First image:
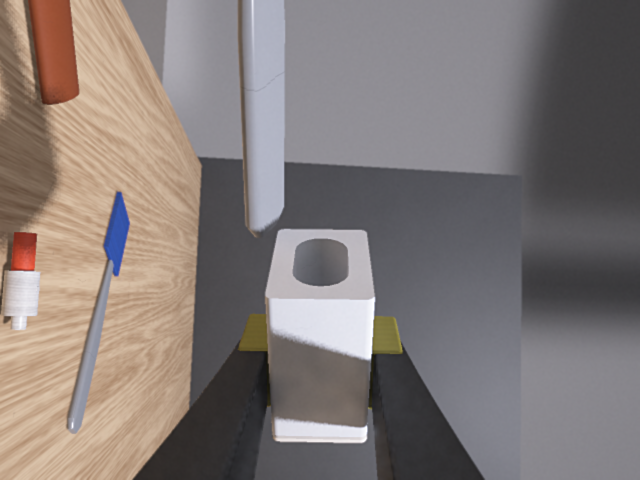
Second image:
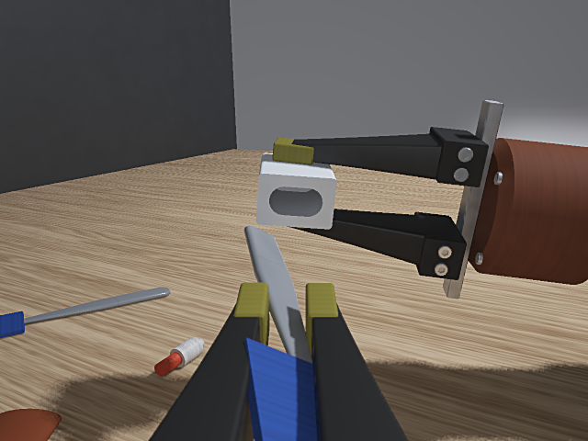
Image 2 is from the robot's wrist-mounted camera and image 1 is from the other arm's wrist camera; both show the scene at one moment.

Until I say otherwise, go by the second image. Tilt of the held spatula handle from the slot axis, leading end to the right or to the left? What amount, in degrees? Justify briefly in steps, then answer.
Leading end at [258, 232]
50 mm back along its center line: [275, 284]
If it were straight, that would be at [252, 290]
The difference has a component of 23.3 px to the right
At about 3.25 px/mm, that's 23.3 / 3.25 = 7.2 mm
Its back end leans asin(7.2 / 50) = 8° that way, so its leading end points to the left
=> Left, 8°

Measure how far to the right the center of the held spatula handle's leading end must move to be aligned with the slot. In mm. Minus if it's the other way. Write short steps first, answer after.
Leading end at [258, 232], slot at [296, 201]
Gap along the axis ≈ 0.6 mm
Pushed straight in, it lands at [258, 231]
Its miss has a component of 37.1 px to the left
Scale that way ≈ 2.5 px/mm
Offset = 37.1 / 2.5 = 14.8 mm
=> 14.8

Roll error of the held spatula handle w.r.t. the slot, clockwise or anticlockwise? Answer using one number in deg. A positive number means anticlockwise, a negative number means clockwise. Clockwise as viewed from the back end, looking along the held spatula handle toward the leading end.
-25

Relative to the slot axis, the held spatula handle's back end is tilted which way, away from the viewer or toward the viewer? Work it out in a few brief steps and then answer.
If it were straight, the held spatula handle would be seen about 21° from end-on
It's seen about 20° from end-on
Its back end leans 21 - 20 = 1° toward the viewer, so its leading end points away from the viewer
=> Toward

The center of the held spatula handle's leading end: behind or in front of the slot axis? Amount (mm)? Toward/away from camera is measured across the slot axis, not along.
Behind, 12.6 mm

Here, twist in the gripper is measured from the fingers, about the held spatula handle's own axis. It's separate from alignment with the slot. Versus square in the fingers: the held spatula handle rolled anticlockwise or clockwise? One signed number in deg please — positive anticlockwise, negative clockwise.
-29
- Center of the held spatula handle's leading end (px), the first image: [265, 229]
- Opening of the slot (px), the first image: [321, 260]
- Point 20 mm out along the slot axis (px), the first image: [321, 172]
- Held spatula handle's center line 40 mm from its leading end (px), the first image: [262, 60]
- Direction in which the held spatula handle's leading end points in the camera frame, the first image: [-0.04, 0.82, 0.57]
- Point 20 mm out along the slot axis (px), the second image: [297, 218]
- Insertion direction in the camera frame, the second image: [-0.03, -0.34, 0.94]
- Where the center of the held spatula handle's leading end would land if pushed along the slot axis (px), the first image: [265, 231]

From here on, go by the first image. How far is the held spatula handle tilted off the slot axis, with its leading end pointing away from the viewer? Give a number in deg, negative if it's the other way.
8
